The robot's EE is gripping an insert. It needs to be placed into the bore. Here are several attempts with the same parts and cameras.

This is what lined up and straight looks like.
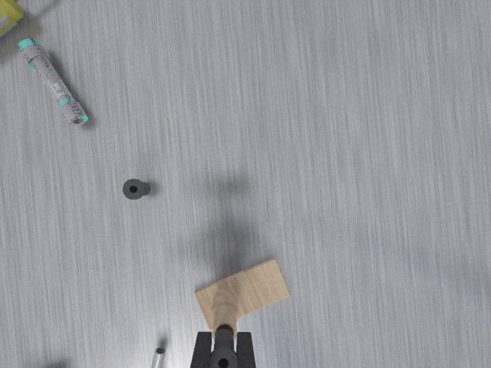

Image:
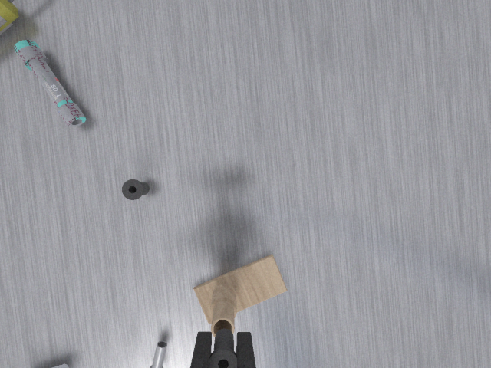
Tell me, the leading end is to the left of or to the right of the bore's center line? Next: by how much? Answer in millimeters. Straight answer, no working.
Right, 1.1 mm
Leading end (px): [224, 337]
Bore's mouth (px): [222, 329]
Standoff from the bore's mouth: 9.6 mm
